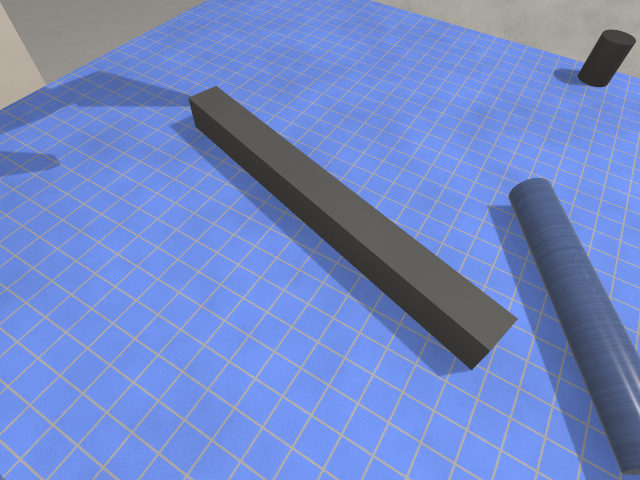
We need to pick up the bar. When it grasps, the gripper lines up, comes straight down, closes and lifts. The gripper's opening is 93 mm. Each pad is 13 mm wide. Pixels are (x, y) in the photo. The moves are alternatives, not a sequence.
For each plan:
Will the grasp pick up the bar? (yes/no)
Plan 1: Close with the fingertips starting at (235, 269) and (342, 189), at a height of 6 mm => yes
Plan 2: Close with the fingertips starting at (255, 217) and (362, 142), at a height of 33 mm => no
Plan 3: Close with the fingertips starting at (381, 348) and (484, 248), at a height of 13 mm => yes
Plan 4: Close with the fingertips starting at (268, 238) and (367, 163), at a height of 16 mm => yes
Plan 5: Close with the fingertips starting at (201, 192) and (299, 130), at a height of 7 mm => yes
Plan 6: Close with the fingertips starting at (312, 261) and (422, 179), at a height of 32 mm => no
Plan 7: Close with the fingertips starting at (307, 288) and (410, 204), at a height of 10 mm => yes
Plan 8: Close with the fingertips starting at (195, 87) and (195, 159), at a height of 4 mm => no
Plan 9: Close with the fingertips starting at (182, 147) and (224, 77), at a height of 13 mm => no
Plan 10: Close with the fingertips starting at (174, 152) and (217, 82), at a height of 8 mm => no
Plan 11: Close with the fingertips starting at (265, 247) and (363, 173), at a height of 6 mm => yes
